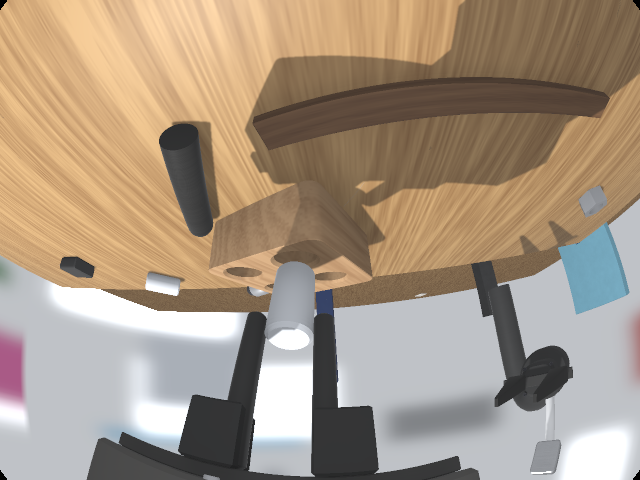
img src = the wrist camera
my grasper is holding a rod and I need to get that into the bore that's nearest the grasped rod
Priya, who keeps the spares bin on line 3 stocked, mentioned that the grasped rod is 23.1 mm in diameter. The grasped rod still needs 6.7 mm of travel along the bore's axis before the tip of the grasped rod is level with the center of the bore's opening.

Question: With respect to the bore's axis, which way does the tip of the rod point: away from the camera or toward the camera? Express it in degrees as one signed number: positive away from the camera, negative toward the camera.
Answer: 31
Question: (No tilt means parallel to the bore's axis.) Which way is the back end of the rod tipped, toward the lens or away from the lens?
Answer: Toward the lens
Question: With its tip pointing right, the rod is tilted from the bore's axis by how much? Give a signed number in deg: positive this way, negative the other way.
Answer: 5
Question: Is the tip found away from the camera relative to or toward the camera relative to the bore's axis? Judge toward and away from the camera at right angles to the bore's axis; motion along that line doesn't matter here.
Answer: away
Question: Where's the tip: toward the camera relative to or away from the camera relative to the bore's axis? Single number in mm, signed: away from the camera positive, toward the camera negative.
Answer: 5.3
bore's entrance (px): [295, 261]
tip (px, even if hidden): [295, 274]
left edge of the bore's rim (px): [274, 261]
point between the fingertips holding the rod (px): [290, 319]
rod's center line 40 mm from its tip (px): [289, 329]
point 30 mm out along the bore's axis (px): [296, 311]
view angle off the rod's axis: 41°
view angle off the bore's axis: 69°
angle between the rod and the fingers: 0°
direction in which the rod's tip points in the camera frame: [0.00, -0.55, 0.84]
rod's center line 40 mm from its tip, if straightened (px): [297, 342]
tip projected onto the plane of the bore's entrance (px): [295, 264]
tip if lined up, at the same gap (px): [295, 271]
